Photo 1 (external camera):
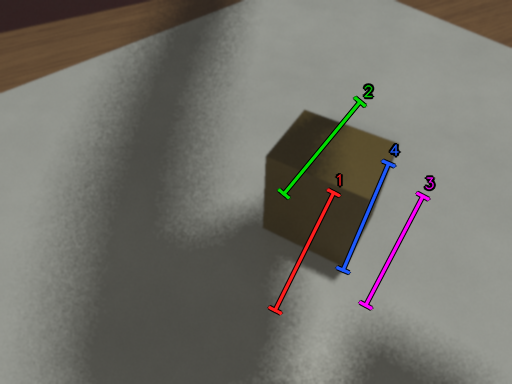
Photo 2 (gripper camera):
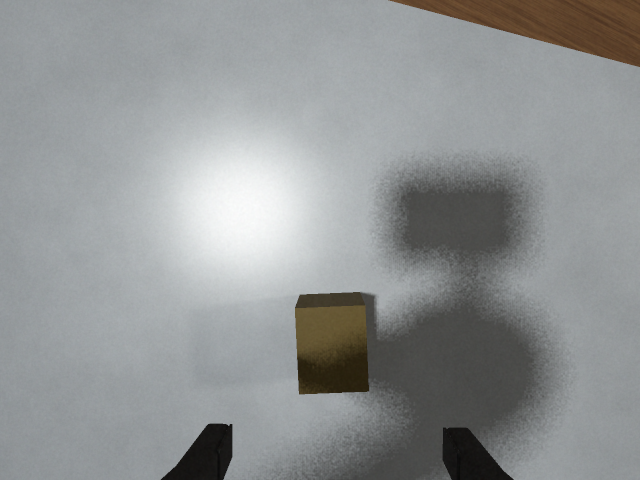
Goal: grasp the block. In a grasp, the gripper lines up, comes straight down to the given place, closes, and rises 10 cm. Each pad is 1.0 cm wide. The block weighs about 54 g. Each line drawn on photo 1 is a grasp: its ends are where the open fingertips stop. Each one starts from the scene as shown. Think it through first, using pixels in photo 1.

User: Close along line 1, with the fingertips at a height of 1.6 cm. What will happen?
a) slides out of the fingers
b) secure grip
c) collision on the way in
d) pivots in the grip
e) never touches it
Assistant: Open fingertips: (275, 310) and (333, 192)
Way in: a finger hits the block at (333, 140).
Answer: c

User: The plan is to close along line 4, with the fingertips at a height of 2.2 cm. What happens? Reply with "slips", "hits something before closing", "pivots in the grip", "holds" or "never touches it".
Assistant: Open fingertips: (343, 270) and (388, 163)
Way in: clear.
The fingers overlap it by 2.3 cm from their tips.
Width at the pads: 3.2 cm
Once gripped, the pads press on it head-on.
Weight: about 54 g
Center of mass: (325, 189), 1.9 cm horizontally from the middle of where it's gripped
The pads can hold that.
Answer: holds
